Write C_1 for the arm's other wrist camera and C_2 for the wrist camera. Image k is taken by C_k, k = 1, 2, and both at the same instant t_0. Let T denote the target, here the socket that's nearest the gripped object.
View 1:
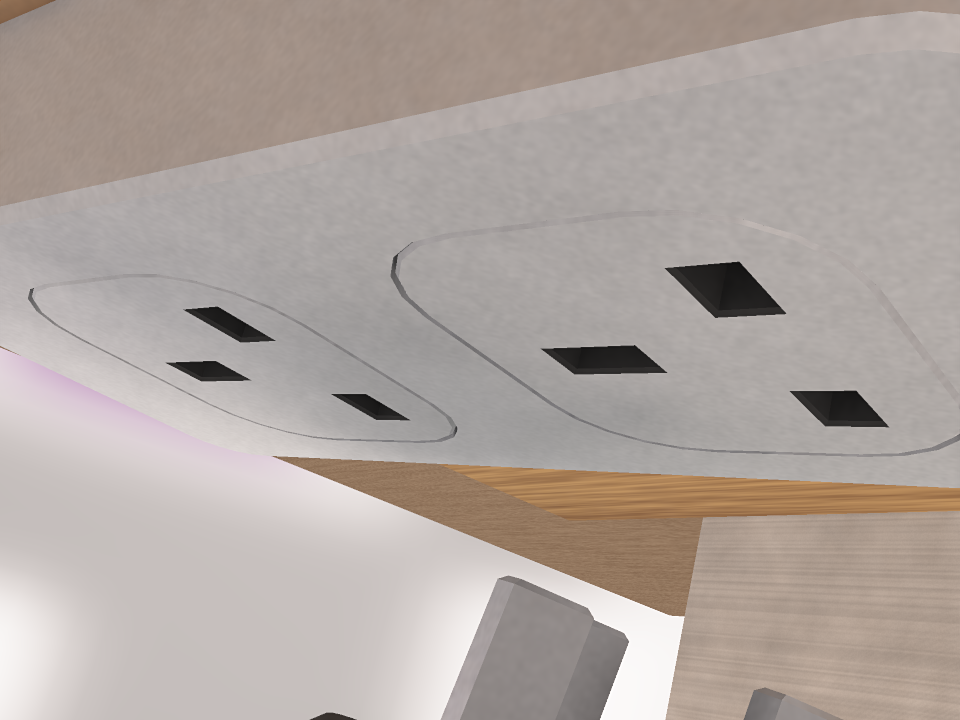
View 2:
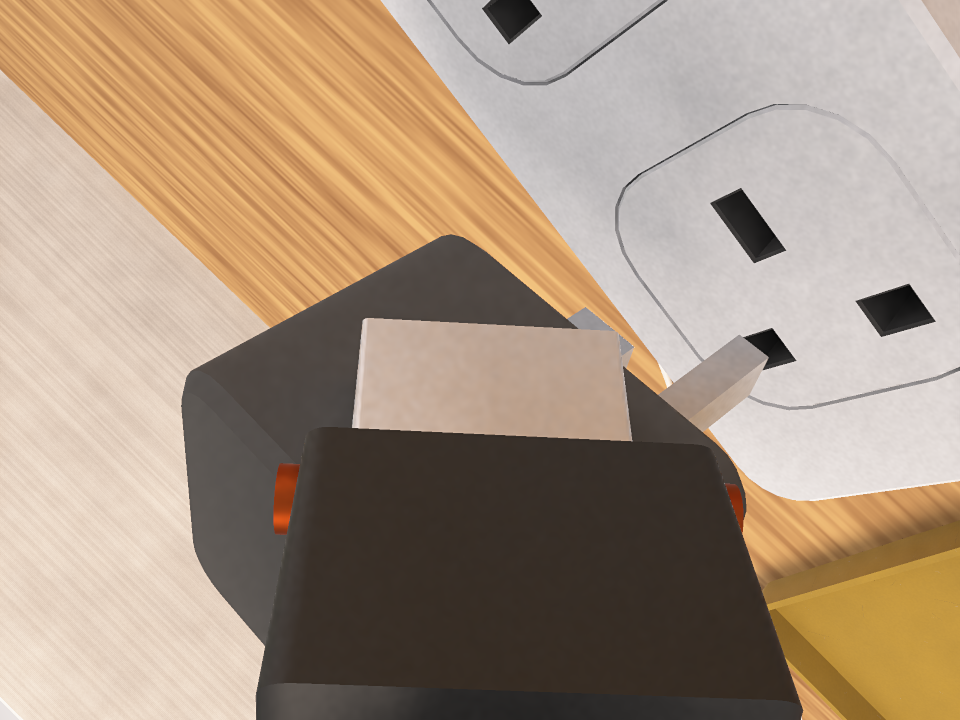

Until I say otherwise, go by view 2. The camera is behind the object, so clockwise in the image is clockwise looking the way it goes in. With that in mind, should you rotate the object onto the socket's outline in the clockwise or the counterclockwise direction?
Rotate it in the clockwise direction.
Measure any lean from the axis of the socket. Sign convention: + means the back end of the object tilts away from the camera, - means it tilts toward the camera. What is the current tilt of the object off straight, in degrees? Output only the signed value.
-4
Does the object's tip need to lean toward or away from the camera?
It needs to lean toward the camera.
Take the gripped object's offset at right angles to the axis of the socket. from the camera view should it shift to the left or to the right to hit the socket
to the right
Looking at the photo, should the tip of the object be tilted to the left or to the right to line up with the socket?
To the left.
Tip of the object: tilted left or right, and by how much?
Right by 10°
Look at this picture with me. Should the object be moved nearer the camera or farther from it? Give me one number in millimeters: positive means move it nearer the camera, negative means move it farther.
+3 mm
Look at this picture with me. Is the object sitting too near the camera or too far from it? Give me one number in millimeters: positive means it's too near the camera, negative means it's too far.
-3 mm
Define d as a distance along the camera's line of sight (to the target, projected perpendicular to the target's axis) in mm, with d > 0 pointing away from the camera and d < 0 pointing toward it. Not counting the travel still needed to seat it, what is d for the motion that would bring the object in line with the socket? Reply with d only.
-3
